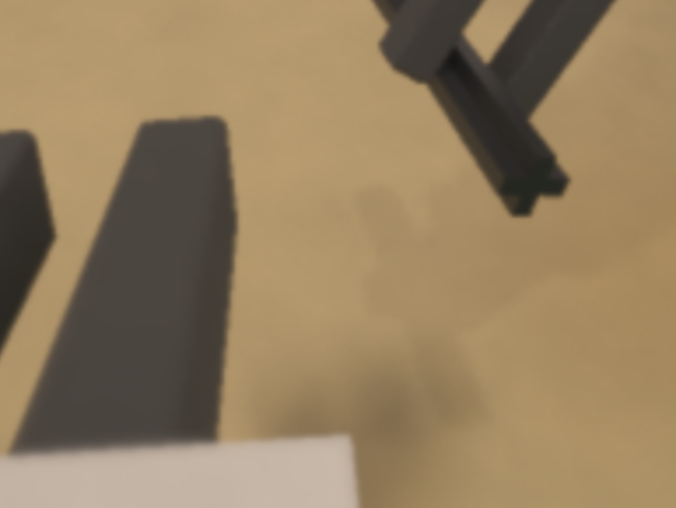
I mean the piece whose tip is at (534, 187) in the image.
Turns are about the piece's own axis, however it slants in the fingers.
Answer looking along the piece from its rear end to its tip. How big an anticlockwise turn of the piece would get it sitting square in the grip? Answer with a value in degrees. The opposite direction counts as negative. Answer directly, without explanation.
20.7

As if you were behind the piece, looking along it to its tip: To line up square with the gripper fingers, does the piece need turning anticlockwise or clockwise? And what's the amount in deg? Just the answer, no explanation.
20.7° anticlockwise

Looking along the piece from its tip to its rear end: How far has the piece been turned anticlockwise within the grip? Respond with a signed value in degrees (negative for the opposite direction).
20.7
